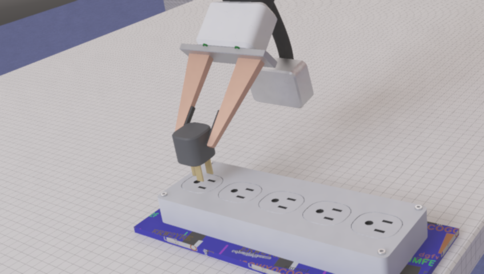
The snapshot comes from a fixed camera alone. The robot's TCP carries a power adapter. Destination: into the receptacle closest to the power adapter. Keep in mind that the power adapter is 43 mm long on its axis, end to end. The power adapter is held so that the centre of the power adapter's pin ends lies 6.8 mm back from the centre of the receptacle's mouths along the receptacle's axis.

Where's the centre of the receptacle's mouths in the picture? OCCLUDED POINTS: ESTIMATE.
(202, 183)
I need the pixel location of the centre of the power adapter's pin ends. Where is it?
(200, 176)
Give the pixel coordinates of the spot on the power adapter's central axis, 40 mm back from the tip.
(191, 133)
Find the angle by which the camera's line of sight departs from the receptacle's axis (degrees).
63°
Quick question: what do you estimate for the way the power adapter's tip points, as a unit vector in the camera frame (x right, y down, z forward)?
[0.16, 0.89, 0.44]
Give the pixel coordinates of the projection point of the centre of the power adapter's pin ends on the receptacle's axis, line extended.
(200, 175)
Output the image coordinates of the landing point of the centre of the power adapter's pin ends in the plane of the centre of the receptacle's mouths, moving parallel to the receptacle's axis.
(202, 183)
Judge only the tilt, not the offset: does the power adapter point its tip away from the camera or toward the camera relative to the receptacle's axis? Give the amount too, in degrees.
away, 2°
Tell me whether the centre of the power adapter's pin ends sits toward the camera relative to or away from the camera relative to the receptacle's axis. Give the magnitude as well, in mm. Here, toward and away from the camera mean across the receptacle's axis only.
toward, 1 mm
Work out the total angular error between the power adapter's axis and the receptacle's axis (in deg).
2°
